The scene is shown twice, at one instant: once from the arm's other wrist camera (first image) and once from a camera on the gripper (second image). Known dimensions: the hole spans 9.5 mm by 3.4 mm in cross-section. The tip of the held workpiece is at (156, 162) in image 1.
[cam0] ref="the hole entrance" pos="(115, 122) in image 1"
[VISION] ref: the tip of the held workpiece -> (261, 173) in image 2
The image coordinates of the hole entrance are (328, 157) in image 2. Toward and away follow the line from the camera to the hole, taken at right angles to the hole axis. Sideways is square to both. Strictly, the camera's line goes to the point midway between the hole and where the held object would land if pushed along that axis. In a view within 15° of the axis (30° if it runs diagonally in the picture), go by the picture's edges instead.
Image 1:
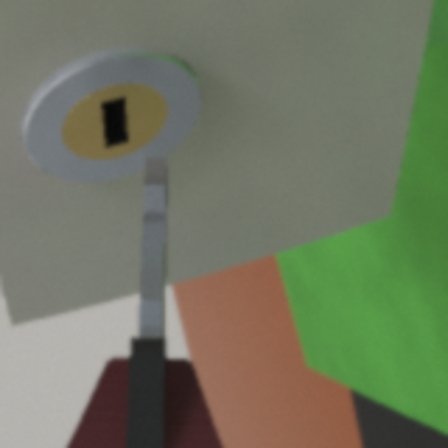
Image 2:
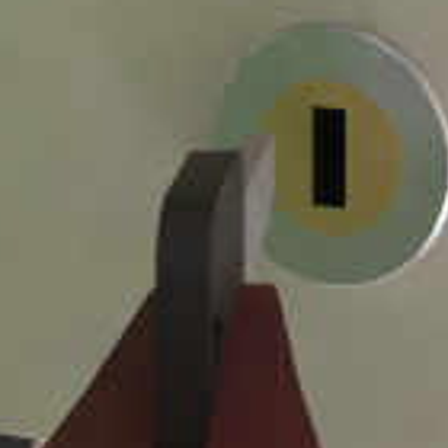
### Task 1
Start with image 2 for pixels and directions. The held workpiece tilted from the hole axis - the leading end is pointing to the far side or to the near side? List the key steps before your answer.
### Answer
Leading end at (261, 173)
30 mm back along its center line: (217, 276)
If it were straight, that would be at (90, 304)
The difference has a component of 106.1 px to the near side
At about 11.33 px/mm, that's 106.1 / 11.33 = 9.4 mm
Its tail end leans asin(9.4 / 30) = 18° that way, so its leading end points to the far side
Answer: Far side
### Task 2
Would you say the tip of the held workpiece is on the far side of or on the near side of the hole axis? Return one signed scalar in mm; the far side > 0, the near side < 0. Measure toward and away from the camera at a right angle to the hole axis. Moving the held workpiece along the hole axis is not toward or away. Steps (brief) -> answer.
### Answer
Image 2: leading end at (261, 173), hole at (328, 157)
Image 1: leading end at (156, 162), hole at (115, 122)
Let g be the gap along the axis, d the offset away from image 2's camera, and s the offset downward in image 2
s ≈ -2.7 mm
In image 2 it looks 5.7 mm out along the axis: 0.5 g + 0.86 d + 0.01 s = 5.7
In image 1 it looks 6.8 mm out along the axis: 0.77 g - 0.31 d - 0.57 s = 6.8
Solving: g = 7.7 mm, d = 2.2 mm
Answer: 2.2
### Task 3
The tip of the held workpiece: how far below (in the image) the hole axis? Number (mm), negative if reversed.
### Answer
-2.7
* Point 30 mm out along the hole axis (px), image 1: (188, 301)
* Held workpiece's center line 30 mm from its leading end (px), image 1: (150, 372)
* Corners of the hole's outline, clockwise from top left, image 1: (100, 102), (125, 96), (128, 142), (105, 148)
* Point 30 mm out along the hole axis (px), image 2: (177, 279)
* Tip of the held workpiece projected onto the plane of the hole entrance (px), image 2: (296, 145)
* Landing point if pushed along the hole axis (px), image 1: (139, 120)
